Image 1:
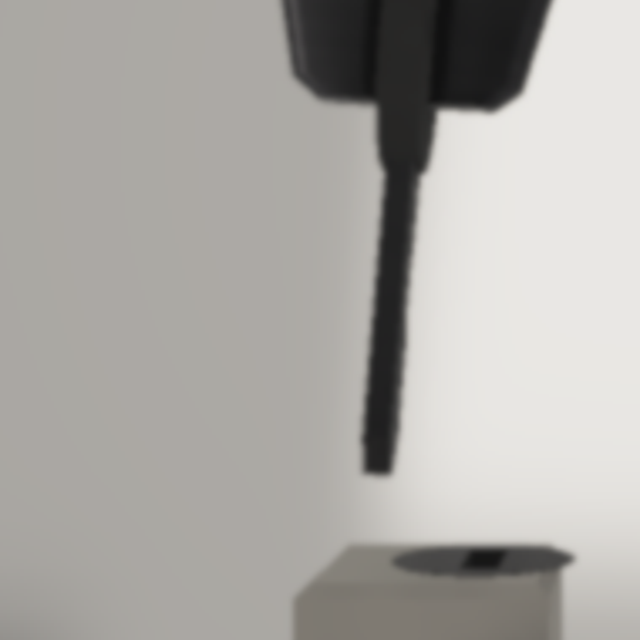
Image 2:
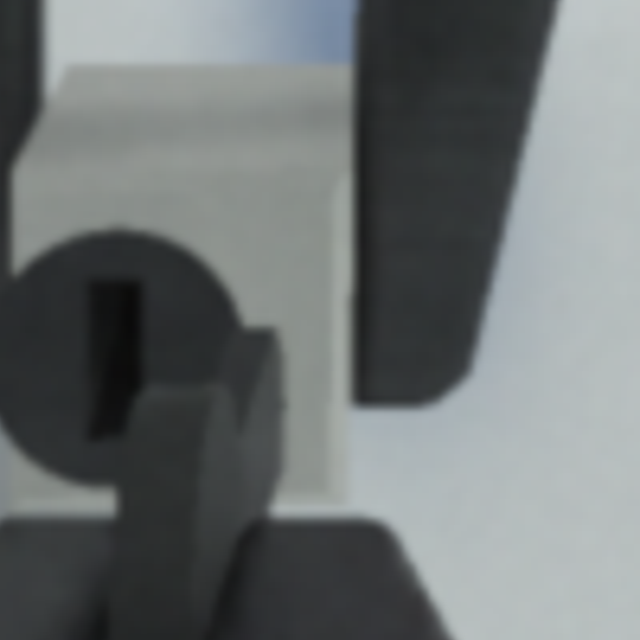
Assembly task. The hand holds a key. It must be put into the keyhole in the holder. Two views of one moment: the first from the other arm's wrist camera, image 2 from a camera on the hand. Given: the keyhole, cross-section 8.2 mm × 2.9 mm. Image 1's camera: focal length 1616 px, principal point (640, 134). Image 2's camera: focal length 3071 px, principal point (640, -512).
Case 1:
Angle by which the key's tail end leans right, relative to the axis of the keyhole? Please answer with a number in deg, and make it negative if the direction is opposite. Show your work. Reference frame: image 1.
Leading end at (377, 474)
30 mm back along its center line: (411, 70)
If it were straight, that would be at (383, 68)
The difference has a component of 28.6 px right
At about 13.45 px/mm, that's 28.6 / 13.45 = 2.1 mm
Its tail end leans asin(2.1 / 30) = 4° that way, so its leading end points left
Answer: 4

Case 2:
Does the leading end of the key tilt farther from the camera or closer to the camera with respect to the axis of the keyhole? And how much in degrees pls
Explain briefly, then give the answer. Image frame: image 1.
Leading end at (377, 474)
30 mm back along its center line: (411, 70)
If it were straight, that would be at (383, 68)
The difference has a component of 0.7 px farther from the camera
At about 1.63 px/mm, that's 0.7 / 1.63 = 0.4 mm
Its tail end leans asin(0.4 / 30) = 1° that way, so its leading end points closer to the camera
Answer: 1° closer
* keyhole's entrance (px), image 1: (484, 559)
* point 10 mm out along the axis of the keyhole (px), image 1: (485, 421)
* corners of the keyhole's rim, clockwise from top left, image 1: (470, 549), (508, 549), (498, 570), (458, 570)
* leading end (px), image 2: (264, 383)
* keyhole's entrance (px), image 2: (115, 359)
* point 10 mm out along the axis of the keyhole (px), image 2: (98, 417)
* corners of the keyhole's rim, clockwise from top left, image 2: (87, 278), (144, 278), (142, 439), (86, 439)
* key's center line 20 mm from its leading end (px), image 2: (218, 530)
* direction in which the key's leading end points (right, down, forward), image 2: [-0.02, -0.02, 1.00]
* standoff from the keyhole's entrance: 6.2 mm
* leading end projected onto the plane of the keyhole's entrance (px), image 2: (268, 348)
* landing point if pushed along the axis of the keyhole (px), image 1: (376, 560)
